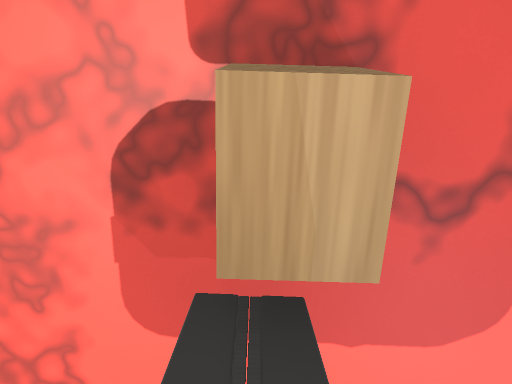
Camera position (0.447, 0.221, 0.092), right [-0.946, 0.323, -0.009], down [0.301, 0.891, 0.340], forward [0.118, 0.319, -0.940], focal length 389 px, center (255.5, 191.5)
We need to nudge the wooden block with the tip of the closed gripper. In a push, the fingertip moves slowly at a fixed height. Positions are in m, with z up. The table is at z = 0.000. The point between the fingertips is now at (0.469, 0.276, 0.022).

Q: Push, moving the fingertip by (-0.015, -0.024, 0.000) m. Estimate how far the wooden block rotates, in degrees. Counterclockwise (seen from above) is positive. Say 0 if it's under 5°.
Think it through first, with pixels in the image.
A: The push goes from (248, 334) to (280, 221).
In the image, it goes mostly up.
The center of mass is at (295, 158). Projected to the push's height, it's at (297, 165).
The push's line passes through the center of mass.
Pushing up, through the center of mass, slides it with almost no turn.
Answer: 0

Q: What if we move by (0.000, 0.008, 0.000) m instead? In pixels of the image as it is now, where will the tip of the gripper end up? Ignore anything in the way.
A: (259, 362)

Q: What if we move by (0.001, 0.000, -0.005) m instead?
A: (244, 321)
